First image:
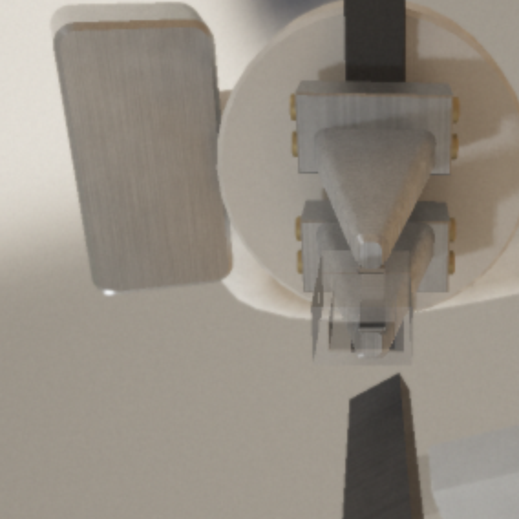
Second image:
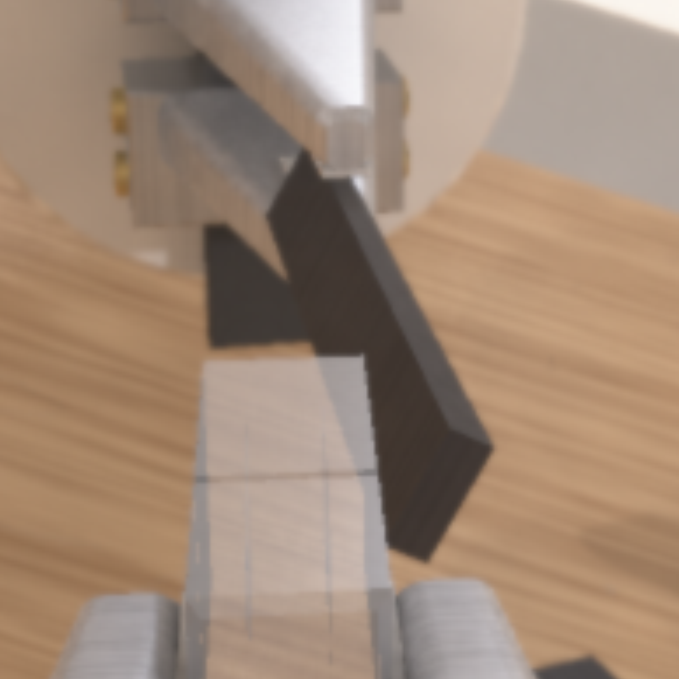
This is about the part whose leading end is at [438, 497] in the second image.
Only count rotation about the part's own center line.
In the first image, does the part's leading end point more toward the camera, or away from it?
away

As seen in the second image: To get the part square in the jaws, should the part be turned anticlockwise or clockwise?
anticlockwise

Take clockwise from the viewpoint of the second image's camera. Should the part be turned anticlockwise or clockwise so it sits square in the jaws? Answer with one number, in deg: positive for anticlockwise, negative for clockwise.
29.3
